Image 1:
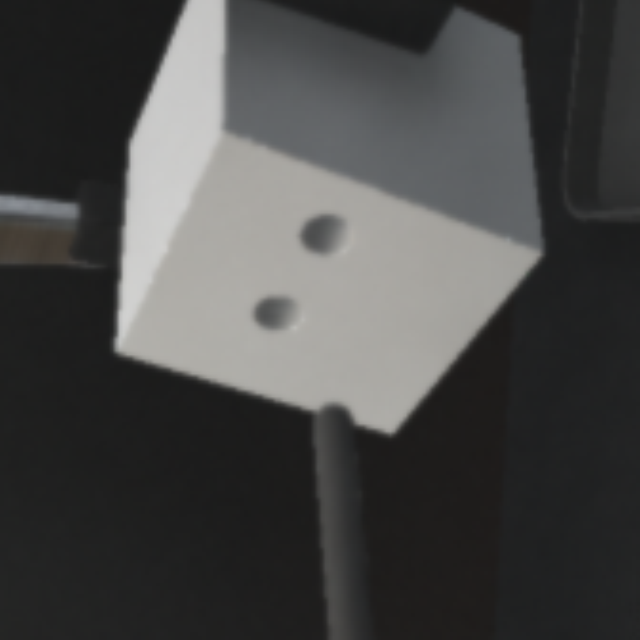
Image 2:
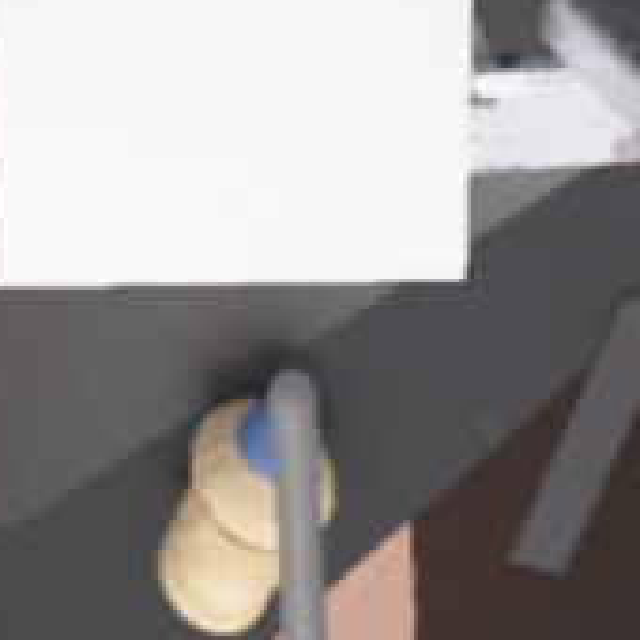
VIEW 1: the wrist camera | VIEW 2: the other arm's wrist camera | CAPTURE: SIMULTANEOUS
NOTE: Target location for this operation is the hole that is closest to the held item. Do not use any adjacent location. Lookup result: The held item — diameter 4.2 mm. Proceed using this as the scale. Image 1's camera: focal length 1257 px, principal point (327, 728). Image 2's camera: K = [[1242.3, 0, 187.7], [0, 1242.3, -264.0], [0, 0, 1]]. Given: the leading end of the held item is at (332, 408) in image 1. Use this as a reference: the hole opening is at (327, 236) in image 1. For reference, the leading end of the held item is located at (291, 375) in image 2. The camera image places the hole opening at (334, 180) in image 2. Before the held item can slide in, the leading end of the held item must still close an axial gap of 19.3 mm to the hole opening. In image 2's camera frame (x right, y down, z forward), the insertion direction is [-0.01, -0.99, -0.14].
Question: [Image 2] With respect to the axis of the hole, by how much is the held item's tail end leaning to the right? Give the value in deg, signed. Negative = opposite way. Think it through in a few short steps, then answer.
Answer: Tip at (291, 375)
20 mm back along its center line: (301, 571)
If it were straight, that would be at (290, 577)
The difference has a component of 10.1 px to the right
At about 11.02 px/mm, that's 10.1 / 11.02 = 0.9 mm
Its tail end leans asin(0.9 / 20) = 3° that way, so its tip points to the left
So: 3

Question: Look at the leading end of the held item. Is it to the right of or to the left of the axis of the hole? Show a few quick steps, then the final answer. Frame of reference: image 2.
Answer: Tip at (291, 375), hole at (334, 180)
Gap along the axis ≈ 19.3 mm
Pushed straight in, it lands at (291, 170)
Its miss has a component of 42.5 px to the left
Scale that way ≈ 11.7 px/mm
Offset = 42.5 / 11.7 = 3.6 mm
So: Left

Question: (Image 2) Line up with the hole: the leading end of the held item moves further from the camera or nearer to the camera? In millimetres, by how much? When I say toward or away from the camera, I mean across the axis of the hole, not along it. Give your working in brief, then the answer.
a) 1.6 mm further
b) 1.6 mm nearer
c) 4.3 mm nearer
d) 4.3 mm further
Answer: Image 2: tip at (291, 375), hole at (334, 180)
Image 1: tip at (332, 408), hole at (327, 236)
Let g be the gap along the axis, d the offset away from image 2's camera, and s the offset to the right in image 2
s ≈ -3.6 mm
In image 2 it looks 16.5 mm out along the axis: 0.89 g - 0.46 d - 0.01 s = 16.5
In image 1 it looks 0.2 mm across the axis (right is positive): 0.94 d + 0.35 s = 0.2
Solving: g = 19.3 mm, d = 1.6 mm
So: b

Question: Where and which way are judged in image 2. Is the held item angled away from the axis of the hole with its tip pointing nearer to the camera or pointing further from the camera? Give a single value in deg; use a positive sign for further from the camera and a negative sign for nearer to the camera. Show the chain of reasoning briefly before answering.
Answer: Tip at (291, 375)
20 mm back along its center line: (301, 571)
If it were straight, that would be at (290, 577)
The difference has a component of 6.4 px further from the camera
At about 8.78 px/mm, that's 6.4 / 8.78 = 0.7 mm
Its tail end leans asin(0.7 / 20) = 2° that way, so its tip points nearer to the camera
So: -2
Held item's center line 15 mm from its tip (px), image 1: (342, 530)
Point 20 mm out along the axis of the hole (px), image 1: (330, 388)
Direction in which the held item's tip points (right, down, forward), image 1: [-0.06, -0.90, 0.44]
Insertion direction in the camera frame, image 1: [-0.02, -0.91, 0.41]
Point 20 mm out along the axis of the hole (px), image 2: (332, 396)
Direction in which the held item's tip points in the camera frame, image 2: [-0.06, -0.98, -0.17]
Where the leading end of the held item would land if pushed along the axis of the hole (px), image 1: (329, 264)
